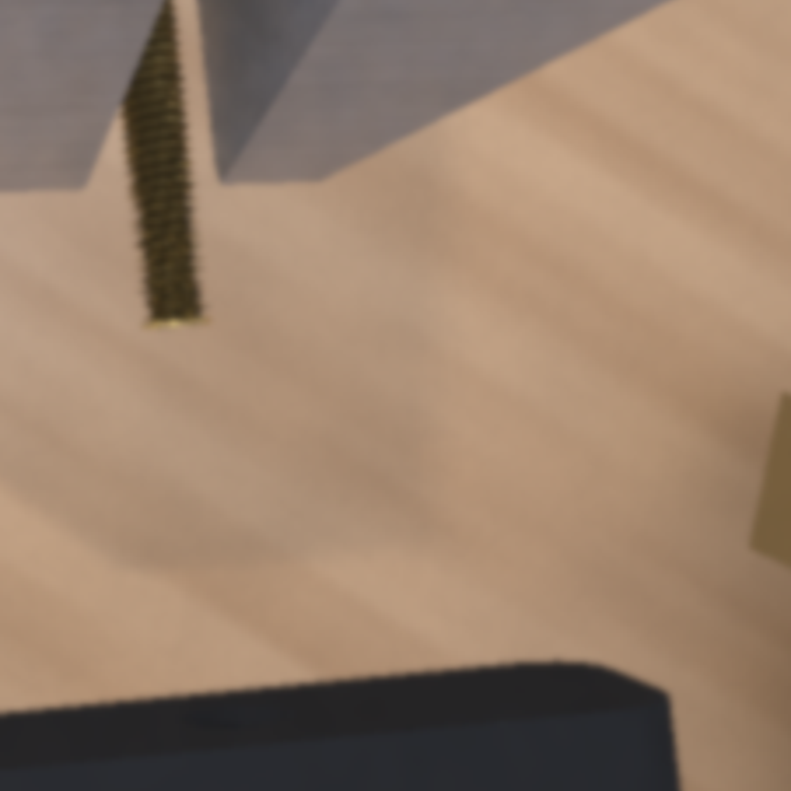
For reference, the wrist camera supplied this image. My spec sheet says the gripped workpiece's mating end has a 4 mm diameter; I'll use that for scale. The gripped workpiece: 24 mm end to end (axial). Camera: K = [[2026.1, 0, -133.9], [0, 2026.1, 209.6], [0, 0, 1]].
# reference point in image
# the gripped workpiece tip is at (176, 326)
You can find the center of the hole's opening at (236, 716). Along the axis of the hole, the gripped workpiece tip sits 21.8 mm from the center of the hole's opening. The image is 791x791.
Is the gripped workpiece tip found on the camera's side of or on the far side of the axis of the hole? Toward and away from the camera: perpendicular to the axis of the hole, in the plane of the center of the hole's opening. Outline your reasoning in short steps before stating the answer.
Tip at (176, 326), hole at (236, 716)
Gap along the axis ≈ 21.8 mm
Pushed straight in, it lands at (217, 726)
Its miss has a component of 9.2 px towards the camera
Scale that way ≈ 3.61 px/mm
Offset = 9.2 / 3.61 = 2.5 mm
Answer: camera's side
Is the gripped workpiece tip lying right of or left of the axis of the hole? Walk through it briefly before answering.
Tip at (176, 326), hole at (236, 716)
Gap along the axis ≈ 21.8 mm
Pushed straight in, it lands at (217, 726)
Its miss has a component of 19.5 px left
Scale that way ≈ 18.45 px/mm
Offset = 19.5 / 18.45 = 1.1 mm
Answer: left
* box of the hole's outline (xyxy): [195, 707, 277, 724]
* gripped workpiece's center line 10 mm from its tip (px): (157, 146)
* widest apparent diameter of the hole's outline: 82 px
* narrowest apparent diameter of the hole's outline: 16 px
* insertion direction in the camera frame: [0.09, 0.99, -0.07]
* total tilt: 0°
